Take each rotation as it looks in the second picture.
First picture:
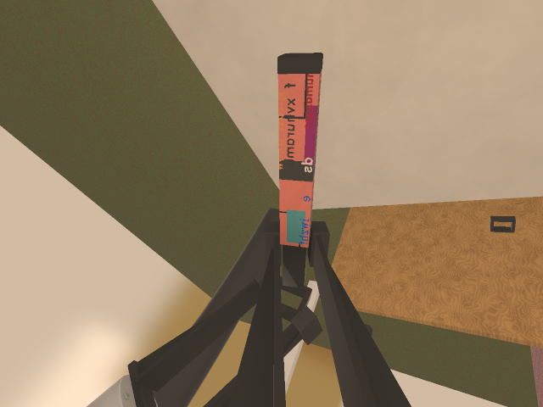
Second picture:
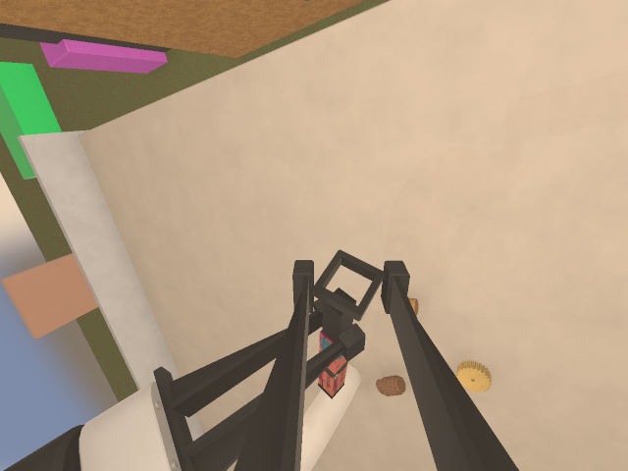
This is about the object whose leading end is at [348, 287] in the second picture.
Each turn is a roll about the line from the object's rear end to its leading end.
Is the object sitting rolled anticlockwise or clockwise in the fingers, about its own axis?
clockwise
